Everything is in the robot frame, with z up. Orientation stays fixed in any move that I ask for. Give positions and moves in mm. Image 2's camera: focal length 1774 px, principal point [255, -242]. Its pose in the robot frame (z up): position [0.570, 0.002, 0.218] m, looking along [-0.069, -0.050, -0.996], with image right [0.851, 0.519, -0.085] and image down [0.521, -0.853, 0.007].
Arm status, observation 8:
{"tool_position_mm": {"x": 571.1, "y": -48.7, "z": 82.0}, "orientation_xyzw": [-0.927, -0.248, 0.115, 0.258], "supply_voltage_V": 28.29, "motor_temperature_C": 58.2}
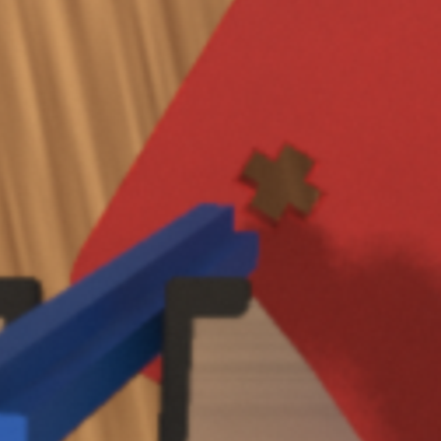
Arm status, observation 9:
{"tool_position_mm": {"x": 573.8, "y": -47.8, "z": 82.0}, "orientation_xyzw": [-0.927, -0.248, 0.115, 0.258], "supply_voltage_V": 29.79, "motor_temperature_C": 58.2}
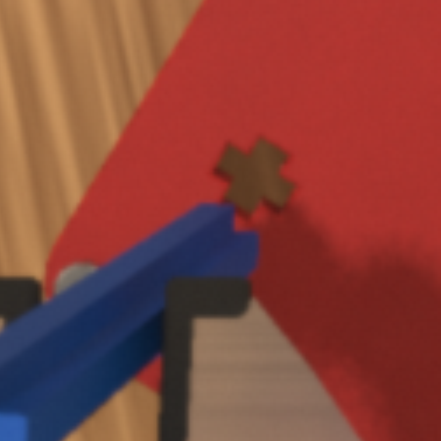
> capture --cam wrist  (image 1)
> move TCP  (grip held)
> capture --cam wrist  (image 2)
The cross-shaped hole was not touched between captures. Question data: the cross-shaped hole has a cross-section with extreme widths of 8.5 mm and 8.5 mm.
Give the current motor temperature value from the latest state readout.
58.2 C

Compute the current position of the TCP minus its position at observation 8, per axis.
{"x": 2.7, "y": 0.9, "z": 0.0}

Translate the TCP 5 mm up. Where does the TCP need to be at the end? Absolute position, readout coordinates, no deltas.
{"x": 573.8, "y": -47.8, "z": 87.0}

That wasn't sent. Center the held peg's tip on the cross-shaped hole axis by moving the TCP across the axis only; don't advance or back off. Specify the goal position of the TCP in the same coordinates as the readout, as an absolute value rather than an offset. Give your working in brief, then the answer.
Now at {"x": 573.8, "y": -47.8, "z": 82.0}
Move by {"x": 0.9, "y": 1.9, "z": 0.0}
x: 573.8 + 0.9 = 574.7
y: -47.8 + 1.9 = -45.9
z: 82.0 + 0.0 = 82.0
Answer: {"x": 574.7, "y": -45.9, "z": 82.0}
